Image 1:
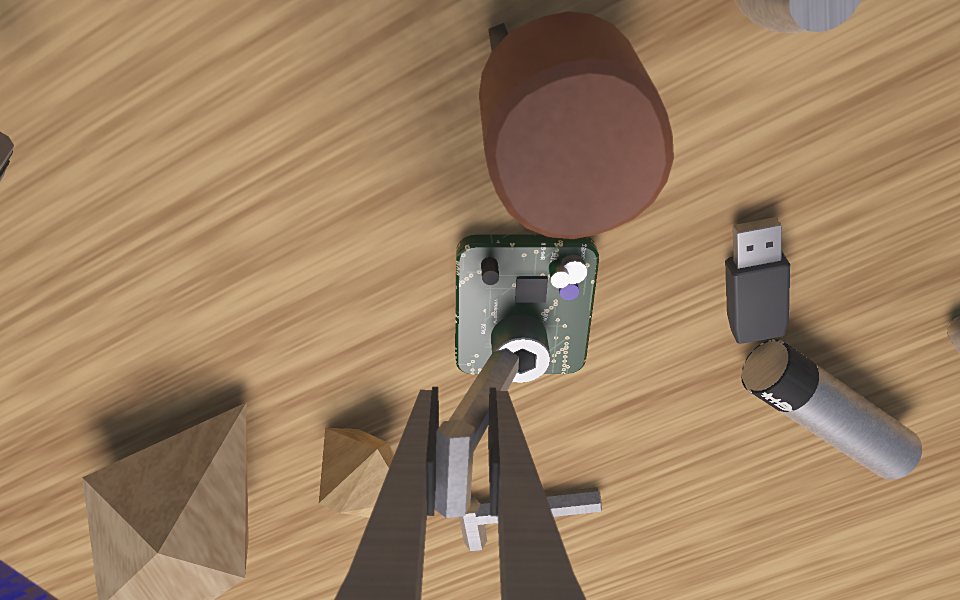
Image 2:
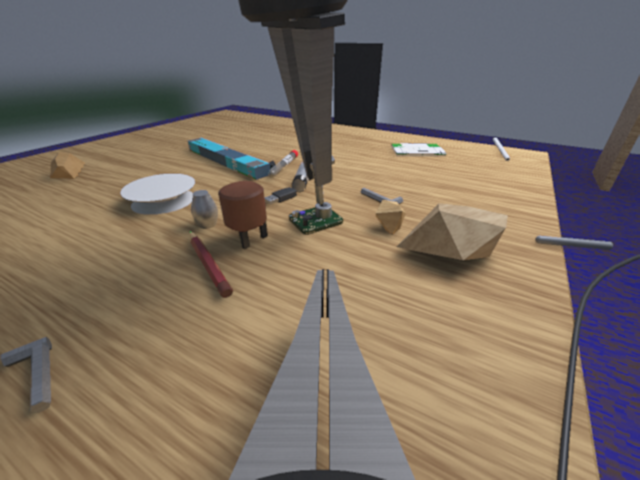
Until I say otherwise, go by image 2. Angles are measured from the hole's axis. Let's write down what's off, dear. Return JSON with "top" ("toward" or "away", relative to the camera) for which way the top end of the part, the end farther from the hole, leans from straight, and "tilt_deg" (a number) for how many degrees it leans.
{"top": "toward", "tilt_deg": 23}
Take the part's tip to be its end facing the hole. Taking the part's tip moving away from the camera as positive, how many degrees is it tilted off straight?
23°
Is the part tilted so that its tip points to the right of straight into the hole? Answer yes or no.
yes
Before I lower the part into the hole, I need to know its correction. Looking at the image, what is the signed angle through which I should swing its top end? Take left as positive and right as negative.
-3°
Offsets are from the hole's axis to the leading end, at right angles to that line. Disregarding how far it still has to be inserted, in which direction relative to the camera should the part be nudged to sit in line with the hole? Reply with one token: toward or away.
away
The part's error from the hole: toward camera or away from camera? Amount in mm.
Toward camera, 8 mm.
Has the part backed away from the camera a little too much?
No
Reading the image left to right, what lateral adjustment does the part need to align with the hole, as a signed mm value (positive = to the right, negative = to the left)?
+3 mm
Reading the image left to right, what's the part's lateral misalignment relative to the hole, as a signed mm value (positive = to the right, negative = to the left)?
-3 mm
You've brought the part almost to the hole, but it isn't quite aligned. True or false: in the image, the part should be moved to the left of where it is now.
False
